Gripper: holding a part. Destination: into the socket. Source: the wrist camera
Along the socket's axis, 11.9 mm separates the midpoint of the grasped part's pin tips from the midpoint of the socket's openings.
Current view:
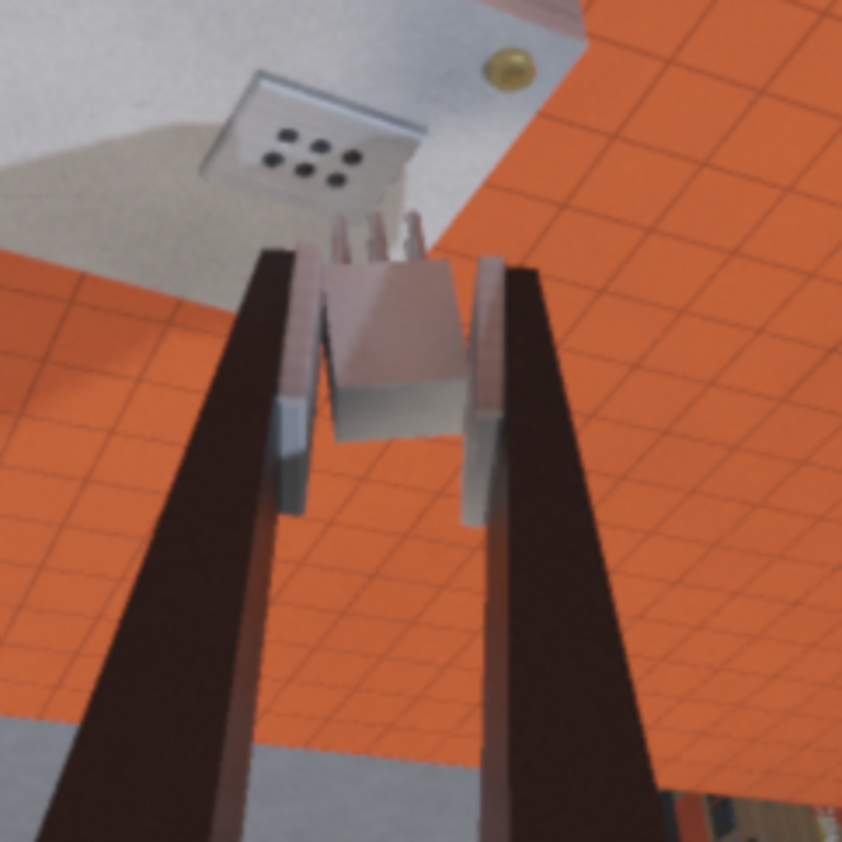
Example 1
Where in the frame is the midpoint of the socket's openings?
(313,159)

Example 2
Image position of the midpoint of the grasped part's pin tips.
(374,230)

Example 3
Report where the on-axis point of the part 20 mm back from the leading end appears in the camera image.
(400,398)

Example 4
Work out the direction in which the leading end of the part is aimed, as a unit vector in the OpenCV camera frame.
[-0.17, -0.78, 0.61]

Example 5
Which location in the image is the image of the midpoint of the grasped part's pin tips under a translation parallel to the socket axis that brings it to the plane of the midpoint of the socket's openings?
(367,141)

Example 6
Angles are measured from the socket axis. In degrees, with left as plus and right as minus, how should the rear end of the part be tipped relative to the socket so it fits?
+3°

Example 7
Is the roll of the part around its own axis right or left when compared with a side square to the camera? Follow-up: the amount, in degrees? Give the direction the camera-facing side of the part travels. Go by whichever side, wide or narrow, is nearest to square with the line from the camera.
Right, 8°

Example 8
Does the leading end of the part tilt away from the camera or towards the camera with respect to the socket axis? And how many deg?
Away, 1°

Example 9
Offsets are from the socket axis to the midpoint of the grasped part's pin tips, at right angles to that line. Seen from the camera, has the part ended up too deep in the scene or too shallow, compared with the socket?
Too shallow

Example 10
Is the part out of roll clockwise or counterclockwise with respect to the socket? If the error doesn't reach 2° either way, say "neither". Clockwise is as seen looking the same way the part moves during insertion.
Counterclockwise
